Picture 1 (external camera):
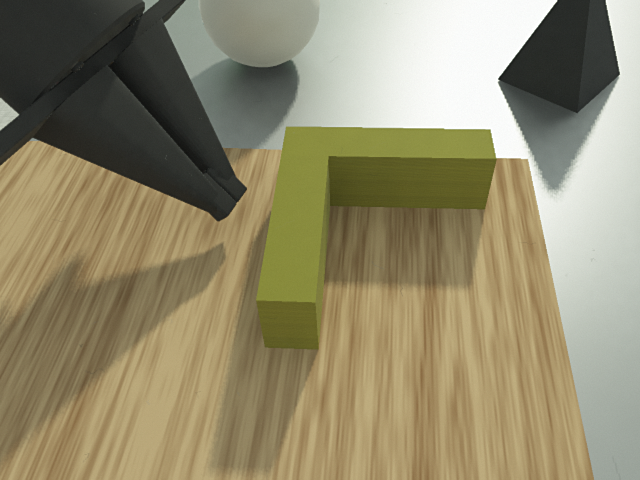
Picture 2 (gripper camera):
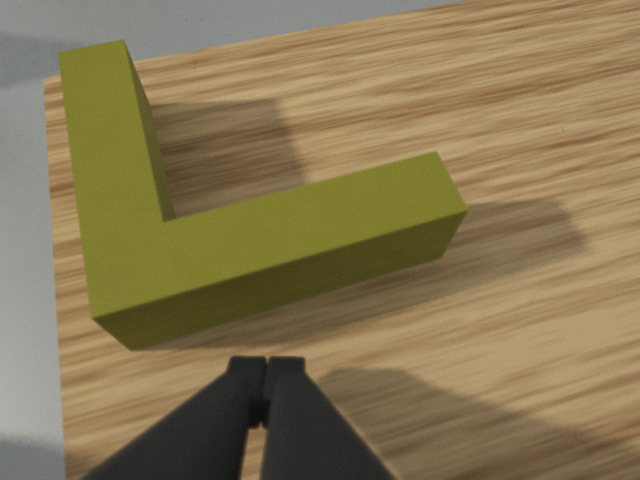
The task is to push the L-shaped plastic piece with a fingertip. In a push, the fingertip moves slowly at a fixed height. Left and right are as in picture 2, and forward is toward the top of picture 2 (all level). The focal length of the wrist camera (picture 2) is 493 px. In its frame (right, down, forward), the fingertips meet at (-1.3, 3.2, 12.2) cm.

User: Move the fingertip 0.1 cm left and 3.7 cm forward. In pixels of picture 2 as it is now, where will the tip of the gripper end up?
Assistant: (271, 238)

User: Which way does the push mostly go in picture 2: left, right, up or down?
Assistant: up

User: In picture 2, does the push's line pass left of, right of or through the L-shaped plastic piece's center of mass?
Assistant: Right of it

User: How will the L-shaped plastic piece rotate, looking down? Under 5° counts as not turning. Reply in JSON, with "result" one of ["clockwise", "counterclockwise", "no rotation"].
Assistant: {"result": "counterclockwise"}
